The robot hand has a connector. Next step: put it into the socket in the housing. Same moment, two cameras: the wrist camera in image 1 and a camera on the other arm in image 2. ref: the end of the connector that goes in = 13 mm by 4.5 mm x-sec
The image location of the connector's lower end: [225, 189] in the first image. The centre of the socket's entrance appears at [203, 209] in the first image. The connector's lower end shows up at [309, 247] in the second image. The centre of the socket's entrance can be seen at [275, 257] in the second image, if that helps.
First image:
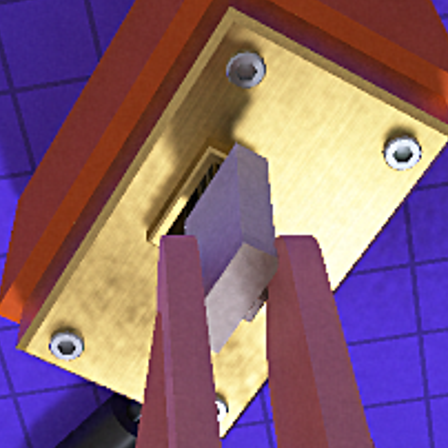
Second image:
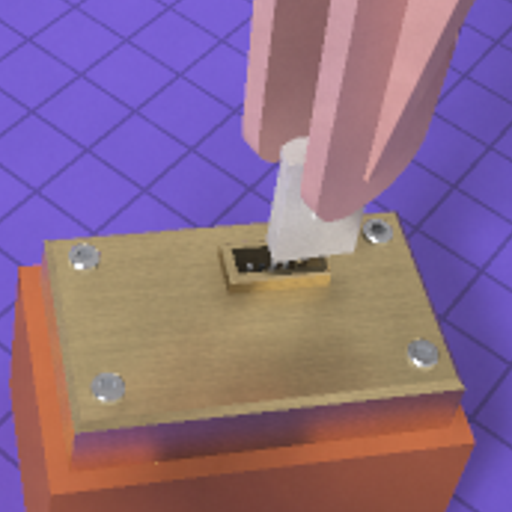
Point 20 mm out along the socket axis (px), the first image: [207, 297]
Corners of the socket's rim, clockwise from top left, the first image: [213, 161], [246, 178], [193, 254], [161, 239]
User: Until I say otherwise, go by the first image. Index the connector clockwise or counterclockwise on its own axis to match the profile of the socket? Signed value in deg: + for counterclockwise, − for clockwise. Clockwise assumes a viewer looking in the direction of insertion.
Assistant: -1
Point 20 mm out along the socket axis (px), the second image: [297, 173]
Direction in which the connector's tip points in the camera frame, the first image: [0.01, -0.52, 0.85]
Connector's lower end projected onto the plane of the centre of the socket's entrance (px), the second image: [307, 256]
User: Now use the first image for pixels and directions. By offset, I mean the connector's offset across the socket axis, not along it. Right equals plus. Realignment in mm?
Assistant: -3.0 mm
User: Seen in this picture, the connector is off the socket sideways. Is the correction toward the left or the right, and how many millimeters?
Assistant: Toward the left, 3.0 mm
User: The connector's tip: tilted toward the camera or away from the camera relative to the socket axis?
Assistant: Toward
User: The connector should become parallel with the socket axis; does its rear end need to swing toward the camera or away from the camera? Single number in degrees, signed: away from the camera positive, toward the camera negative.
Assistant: -2
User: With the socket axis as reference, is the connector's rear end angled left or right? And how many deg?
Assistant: Left, 1°
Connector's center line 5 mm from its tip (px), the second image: [314, 226]
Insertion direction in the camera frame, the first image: [-0.01, -0.50, 0.87]
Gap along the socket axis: 2.2 mm
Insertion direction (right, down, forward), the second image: [-0.12, 0.76, 0.63]
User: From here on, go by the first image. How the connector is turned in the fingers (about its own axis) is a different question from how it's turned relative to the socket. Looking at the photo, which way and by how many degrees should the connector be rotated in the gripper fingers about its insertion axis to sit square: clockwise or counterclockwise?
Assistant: counterclockwise, 26°
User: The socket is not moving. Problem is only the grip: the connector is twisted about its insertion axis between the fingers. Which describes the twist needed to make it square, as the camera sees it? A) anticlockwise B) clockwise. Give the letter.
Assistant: A
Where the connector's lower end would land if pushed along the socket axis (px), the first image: [224, 180]
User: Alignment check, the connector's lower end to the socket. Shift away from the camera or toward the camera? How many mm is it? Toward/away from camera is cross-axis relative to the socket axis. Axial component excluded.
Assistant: Away, 4.0 mm
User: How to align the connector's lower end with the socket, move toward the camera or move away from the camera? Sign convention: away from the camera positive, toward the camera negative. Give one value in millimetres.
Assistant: 4.0
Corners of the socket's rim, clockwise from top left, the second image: [231, 248], [312, 241], [320, 266], [238, 273]
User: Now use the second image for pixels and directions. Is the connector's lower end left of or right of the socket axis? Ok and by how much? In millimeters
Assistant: Right, 4.6 mm
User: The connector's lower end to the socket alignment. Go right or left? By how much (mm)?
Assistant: Left, 4.6 mm
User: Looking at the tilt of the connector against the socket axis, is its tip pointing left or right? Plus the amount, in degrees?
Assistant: Right, 2°
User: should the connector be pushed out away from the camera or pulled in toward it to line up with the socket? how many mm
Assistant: pulled in toward the camera, 2.0 mm
